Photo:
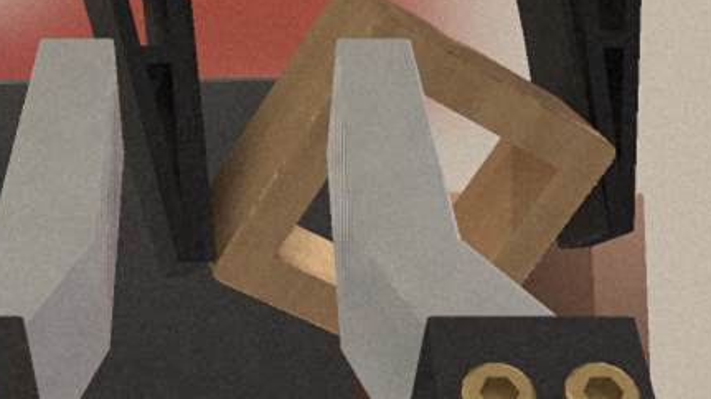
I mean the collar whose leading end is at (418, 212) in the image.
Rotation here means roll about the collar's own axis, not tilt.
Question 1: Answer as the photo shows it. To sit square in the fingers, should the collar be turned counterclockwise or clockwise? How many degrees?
30 degrees counterclockwise
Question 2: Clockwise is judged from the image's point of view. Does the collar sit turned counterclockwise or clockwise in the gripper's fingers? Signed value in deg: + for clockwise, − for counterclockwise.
30
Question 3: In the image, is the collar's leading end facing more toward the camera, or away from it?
Toward
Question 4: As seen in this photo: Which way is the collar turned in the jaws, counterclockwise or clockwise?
Clockwise
